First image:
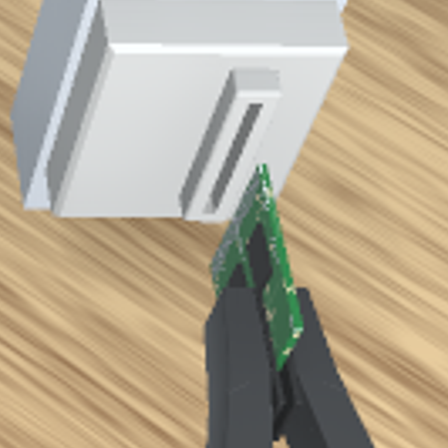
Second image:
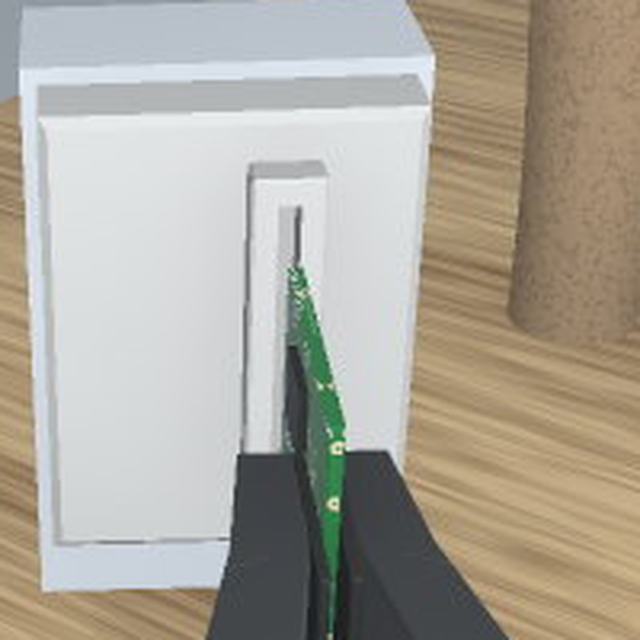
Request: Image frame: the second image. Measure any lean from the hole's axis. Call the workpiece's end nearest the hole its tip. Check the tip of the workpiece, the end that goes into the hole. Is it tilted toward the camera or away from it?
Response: Toward the camera
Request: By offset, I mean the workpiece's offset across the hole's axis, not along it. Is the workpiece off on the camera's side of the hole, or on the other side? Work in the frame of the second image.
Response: the other side
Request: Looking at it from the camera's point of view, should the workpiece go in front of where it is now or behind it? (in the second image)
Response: front
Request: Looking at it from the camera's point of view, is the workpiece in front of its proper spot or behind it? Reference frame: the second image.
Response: behind
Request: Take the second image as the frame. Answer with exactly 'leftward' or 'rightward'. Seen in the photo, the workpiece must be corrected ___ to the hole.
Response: rightward
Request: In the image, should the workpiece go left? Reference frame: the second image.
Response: No
